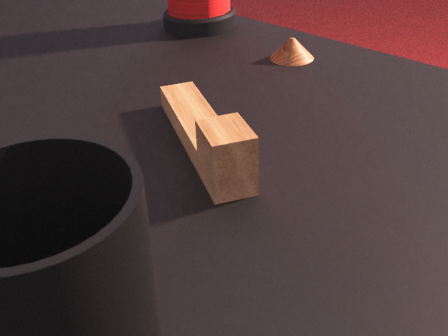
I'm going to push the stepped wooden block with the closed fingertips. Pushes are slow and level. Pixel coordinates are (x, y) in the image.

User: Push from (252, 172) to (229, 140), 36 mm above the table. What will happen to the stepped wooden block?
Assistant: It slides along with almost no turn.
